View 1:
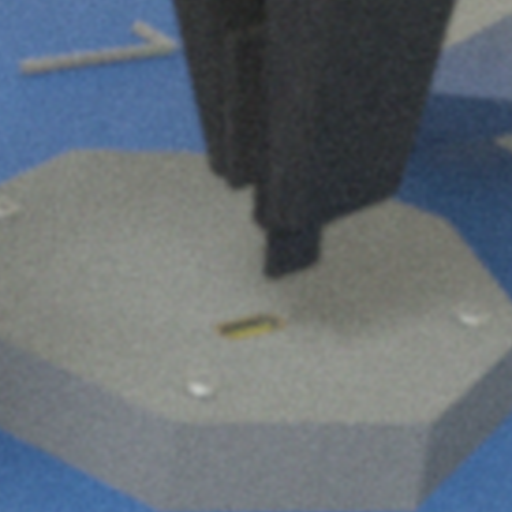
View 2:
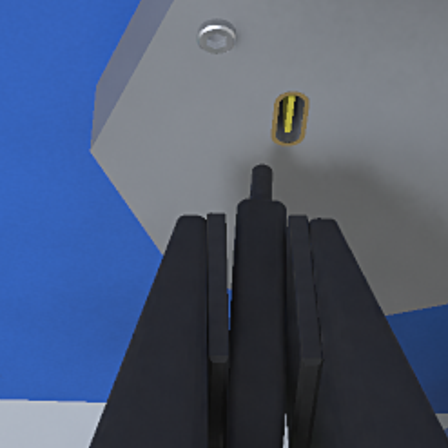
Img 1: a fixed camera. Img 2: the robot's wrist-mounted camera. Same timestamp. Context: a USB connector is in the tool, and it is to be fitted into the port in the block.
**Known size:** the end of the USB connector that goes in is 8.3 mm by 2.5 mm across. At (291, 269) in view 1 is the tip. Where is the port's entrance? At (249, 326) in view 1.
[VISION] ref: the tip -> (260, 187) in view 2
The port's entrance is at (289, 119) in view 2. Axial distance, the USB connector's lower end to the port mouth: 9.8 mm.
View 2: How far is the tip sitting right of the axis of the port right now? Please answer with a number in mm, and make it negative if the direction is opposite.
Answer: -4.1
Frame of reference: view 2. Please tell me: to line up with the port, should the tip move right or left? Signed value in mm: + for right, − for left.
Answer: +4.1
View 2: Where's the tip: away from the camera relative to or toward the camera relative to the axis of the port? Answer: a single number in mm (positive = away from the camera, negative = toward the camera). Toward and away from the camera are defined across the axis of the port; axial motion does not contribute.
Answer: +1.4
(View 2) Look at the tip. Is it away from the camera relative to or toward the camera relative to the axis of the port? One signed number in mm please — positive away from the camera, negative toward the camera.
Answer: +1.4
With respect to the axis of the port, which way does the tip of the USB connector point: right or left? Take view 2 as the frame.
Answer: Right
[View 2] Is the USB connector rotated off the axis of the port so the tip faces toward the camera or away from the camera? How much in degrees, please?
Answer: Away, 7 degrees
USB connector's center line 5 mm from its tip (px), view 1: (294, 235)
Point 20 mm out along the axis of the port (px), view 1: (270, 183)
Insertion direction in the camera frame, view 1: [-0.08, 0.95, 0.31]
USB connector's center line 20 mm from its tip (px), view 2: (256, 314)
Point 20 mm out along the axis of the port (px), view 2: (298, 247)
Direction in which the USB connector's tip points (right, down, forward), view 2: [0.10, -0.66, 0.74]
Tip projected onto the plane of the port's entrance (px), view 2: (258, 128)
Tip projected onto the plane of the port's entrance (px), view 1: (280, 338)
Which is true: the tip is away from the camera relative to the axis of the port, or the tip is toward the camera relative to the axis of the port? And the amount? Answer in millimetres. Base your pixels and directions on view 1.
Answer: Toward, 1.7 mm
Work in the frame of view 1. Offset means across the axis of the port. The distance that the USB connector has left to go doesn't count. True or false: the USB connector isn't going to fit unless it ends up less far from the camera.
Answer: False
